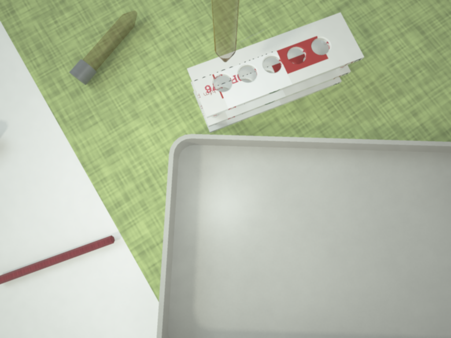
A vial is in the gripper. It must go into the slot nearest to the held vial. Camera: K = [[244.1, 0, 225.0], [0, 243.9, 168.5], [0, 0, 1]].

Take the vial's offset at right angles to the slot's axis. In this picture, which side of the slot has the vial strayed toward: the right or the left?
It has strayed toward the right.
